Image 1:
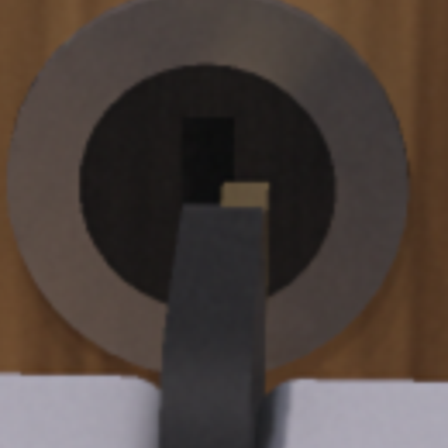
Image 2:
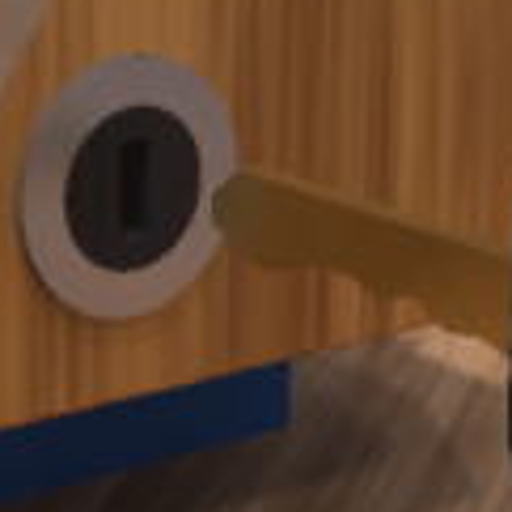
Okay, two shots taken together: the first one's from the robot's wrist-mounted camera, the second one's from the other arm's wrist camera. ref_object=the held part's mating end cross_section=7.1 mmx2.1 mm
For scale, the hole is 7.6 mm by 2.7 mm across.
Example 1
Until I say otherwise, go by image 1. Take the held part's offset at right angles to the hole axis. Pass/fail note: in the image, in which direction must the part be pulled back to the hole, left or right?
Left

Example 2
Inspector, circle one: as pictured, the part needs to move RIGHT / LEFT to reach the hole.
Left
